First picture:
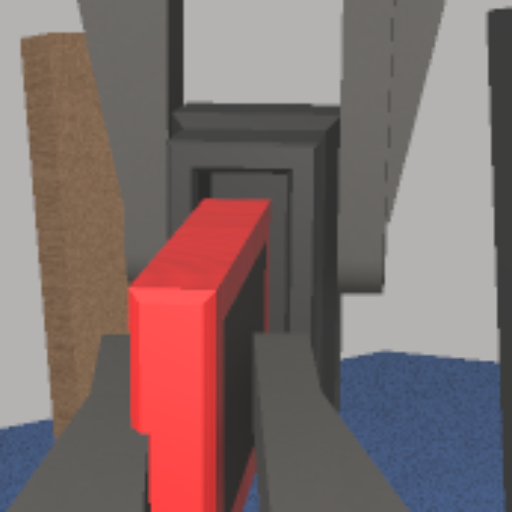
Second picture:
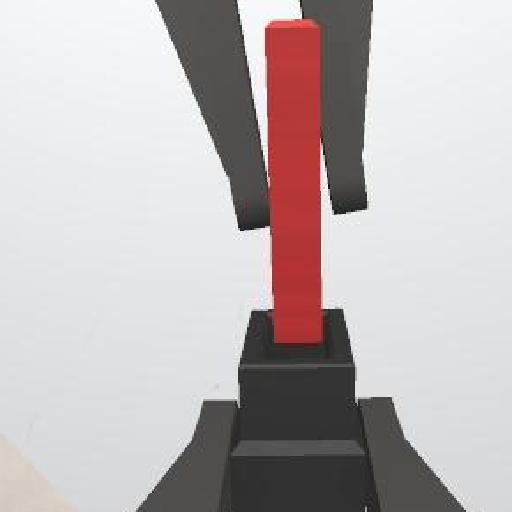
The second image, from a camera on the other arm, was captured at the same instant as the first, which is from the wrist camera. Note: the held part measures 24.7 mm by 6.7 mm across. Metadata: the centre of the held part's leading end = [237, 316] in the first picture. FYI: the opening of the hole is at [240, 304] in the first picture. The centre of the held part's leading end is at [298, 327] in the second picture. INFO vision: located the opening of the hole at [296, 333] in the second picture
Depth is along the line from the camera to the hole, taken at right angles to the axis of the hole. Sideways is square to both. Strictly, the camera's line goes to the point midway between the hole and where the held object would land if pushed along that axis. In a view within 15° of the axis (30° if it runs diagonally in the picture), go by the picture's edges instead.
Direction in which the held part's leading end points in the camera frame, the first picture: [0.15, -0.28, 0.95]
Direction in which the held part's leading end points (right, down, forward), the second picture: [0.02, 0.94, 0.34]
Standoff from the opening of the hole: 0.6 mm
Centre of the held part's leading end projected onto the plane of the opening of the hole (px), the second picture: [298, 331]
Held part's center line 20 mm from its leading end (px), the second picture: [295, 190]
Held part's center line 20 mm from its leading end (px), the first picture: [210, 371]
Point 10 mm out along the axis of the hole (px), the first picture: [227, 329]
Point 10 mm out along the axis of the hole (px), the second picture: [296, 266]
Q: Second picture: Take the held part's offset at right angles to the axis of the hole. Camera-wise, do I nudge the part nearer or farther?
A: nearer
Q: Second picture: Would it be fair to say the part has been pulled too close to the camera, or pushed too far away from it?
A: pushed
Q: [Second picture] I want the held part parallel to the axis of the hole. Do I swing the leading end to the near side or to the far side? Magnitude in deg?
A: 0 degrees
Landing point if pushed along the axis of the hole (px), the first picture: [238, 315]
